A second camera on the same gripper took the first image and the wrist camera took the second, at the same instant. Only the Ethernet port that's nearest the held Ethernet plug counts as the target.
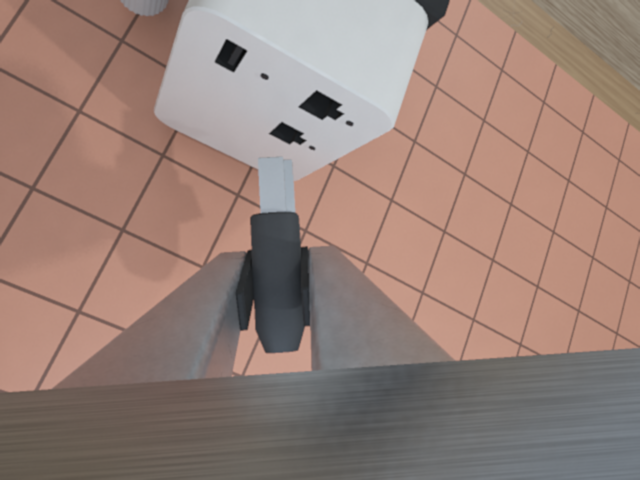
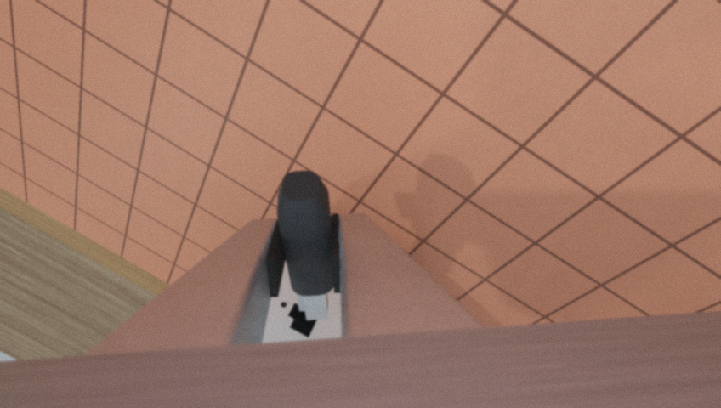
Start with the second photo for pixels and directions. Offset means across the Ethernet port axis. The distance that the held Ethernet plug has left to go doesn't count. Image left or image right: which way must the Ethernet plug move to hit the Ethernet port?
Image left
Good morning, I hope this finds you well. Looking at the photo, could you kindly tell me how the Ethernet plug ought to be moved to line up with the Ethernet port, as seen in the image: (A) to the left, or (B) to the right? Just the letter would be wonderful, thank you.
A
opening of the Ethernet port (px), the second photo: (306, 317)
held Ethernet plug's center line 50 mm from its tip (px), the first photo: (282, 347)
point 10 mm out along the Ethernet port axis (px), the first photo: (273, 165)
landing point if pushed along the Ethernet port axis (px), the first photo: (283, 133)
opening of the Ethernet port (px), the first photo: (285, 133)
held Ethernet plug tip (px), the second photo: (317, 303)
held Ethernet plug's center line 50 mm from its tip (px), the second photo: (301, 187)
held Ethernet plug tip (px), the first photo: (272, 162)
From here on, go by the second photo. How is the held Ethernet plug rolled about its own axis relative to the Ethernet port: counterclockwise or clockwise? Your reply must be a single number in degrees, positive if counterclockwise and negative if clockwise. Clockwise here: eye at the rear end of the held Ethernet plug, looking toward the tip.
+23
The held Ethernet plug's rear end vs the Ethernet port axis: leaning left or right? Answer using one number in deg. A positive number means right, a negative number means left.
-23
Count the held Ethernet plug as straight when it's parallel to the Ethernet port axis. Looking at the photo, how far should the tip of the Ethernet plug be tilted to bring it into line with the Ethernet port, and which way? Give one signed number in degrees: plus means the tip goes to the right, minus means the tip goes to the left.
-23°
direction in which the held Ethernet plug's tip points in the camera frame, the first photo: [-0.06, -0.99, 0.11]
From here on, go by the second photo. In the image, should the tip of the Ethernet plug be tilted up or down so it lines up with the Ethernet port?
up
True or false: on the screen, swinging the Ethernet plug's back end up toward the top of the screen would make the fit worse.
True
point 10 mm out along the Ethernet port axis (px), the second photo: (316, 304)
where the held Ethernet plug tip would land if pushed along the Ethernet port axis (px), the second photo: (308, 315)
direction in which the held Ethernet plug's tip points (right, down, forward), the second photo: [0.02, 0.70, 0.71]
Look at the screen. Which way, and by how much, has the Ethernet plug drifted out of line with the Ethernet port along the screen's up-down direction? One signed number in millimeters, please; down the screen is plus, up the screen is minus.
-1 mm
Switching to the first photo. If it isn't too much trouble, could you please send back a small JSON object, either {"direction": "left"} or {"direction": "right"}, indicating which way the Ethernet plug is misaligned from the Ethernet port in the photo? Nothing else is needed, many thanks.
{"direction": "left"}
